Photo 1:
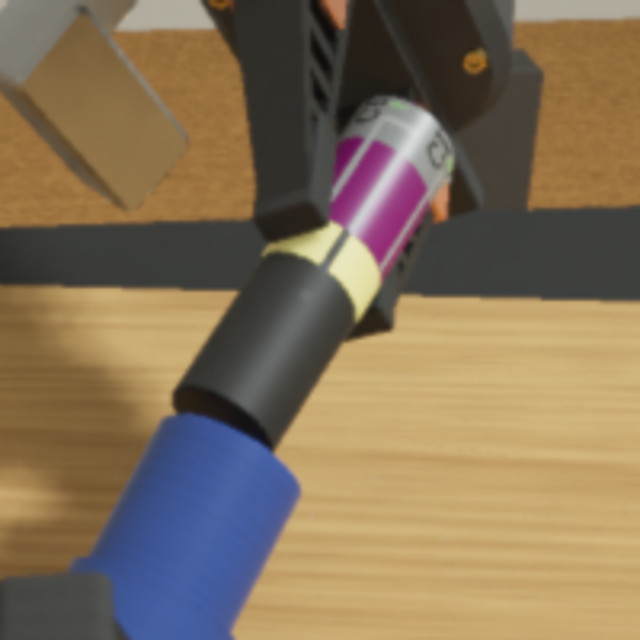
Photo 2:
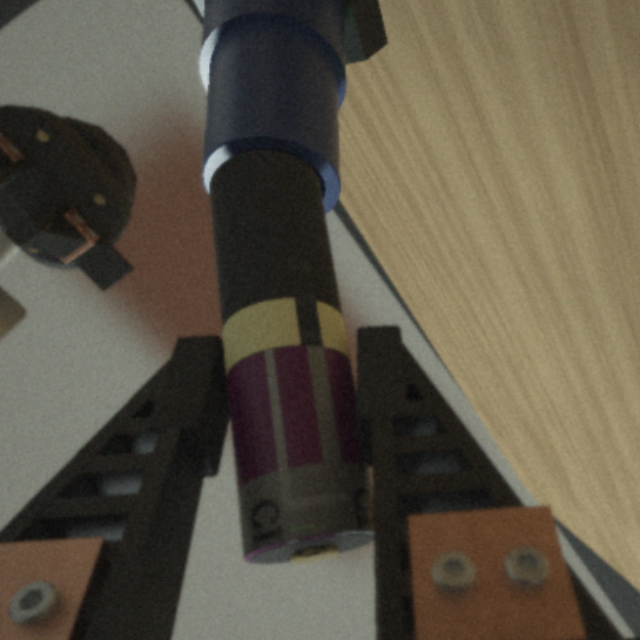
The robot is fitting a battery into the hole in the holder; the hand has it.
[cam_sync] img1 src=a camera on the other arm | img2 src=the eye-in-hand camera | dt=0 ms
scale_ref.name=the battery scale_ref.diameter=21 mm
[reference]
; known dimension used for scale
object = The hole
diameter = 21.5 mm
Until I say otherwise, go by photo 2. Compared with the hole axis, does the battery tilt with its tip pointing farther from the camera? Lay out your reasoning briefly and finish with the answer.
If it were straight, the battery would be seen about 50° from end-on
It's seen about 48° from end-on
Its back end leans 50 - 48 = 2° closer to the camera, so its tip points farther from the camera
Final answer: yes
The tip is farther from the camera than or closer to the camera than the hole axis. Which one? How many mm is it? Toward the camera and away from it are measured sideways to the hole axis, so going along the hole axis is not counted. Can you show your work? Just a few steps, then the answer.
Photo 2: tip at (265, 189), hole at (273, 187)
Photo 1: tip at (220, 426), hole at (231, 458)
Let g be the gap along the axis, d the offset away from photo 2's camera, and s the offset to the right in photo 2
s ≈ -1.4 mm
In photo 2 it looks 0.6 mm out along the axis: 0.76 g + 0.65 d = 0.6
In photo 1 it looks -4.3 mm across the axis (right is positive): 0.58 d + 0.81 s = -4.3
Solving: g = 5.5 mm, d = -5.5 mm
Final answer: closer, 5.5 mm
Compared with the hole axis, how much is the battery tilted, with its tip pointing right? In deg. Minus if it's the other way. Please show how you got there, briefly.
Tip at (265, 189)
50 mm back along its center line: (298, 428)
If it were straight, that would be at (259, 433)
The difference has a component of 37.9 px right
At about 6.22 px/mm, that's 37.9 / 6.22 = 6.1 mm
Its back end leans asin(6.1 / 50) = 7° that way, so its tip points left
Final answer: -7
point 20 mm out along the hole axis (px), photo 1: (281, 362)
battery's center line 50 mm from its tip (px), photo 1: (354, 218)
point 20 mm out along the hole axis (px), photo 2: (271, 269)
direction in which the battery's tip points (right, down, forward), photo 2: [-0.20, -0.91, 0.35]
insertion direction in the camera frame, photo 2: [-0.07, -0.93, 0.35]
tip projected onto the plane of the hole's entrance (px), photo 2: (266, 167)
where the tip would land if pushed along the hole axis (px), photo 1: (206, 452)
